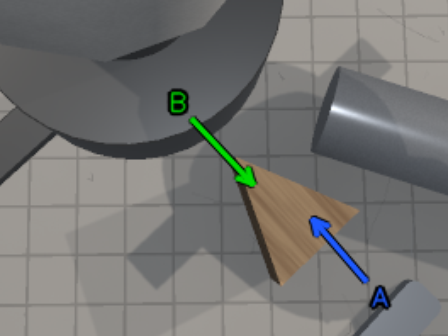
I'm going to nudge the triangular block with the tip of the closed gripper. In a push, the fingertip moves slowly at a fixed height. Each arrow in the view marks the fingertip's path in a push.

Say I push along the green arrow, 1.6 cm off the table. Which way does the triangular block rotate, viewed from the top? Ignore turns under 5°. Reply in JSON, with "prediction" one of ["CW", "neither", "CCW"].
{"prediction": "neither"}
